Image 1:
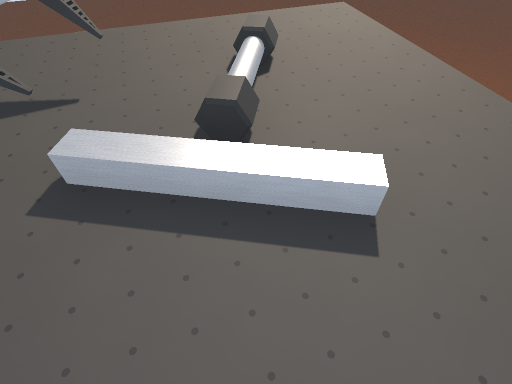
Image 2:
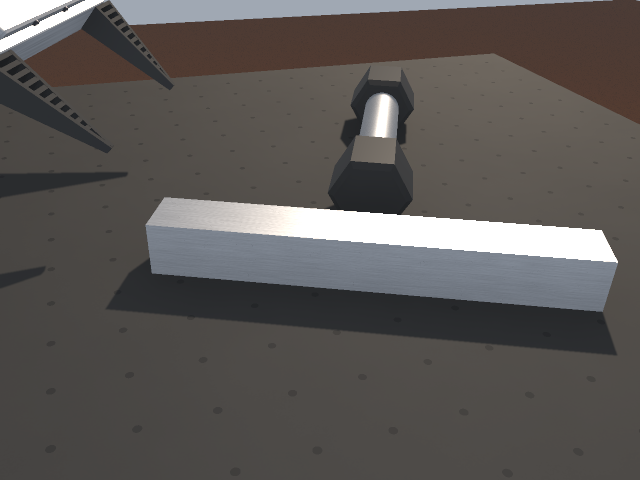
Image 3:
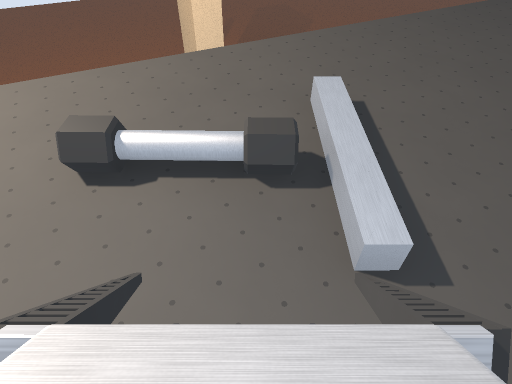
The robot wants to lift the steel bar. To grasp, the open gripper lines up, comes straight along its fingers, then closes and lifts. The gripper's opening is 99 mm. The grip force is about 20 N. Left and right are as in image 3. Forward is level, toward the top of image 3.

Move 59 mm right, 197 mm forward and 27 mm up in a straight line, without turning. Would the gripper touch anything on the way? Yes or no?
No
